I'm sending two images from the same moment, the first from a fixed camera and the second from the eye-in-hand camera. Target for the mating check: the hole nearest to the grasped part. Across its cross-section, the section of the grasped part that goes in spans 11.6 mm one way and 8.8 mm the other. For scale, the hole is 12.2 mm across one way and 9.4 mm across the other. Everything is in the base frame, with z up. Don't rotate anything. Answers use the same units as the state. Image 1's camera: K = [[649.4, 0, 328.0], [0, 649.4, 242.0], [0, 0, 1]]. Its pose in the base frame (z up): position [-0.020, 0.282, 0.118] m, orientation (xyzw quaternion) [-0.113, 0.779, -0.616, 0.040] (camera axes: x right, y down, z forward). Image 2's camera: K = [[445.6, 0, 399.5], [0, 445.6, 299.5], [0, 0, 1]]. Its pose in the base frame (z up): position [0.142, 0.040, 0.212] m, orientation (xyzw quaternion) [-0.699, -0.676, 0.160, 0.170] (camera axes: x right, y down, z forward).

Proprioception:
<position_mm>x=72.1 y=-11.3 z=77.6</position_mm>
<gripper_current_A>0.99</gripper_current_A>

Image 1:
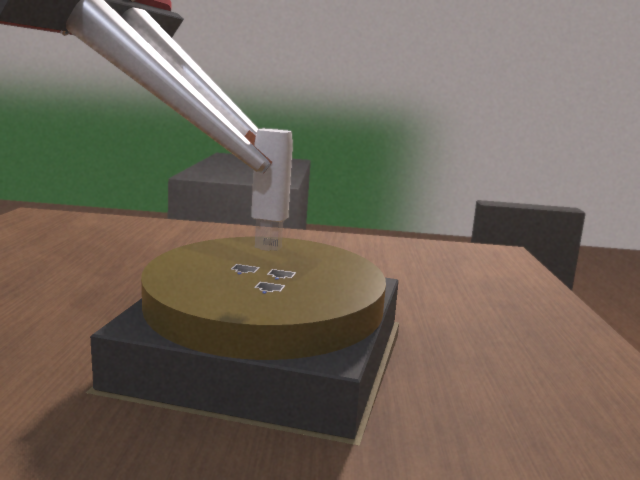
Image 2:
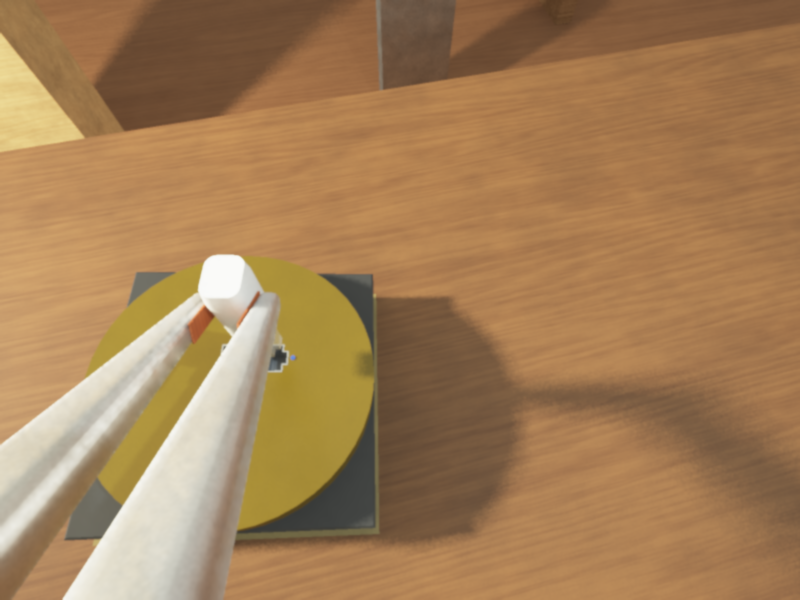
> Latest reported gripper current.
0.99 A

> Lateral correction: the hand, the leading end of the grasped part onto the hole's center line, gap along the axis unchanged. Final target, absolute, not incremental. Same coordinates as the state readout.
x=71.0 y=-12.6 z=77.7

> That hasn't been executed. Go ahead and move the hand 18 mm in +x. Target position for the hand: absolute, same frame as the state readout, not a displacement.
x=90.1 y=-11.3 z=77.6
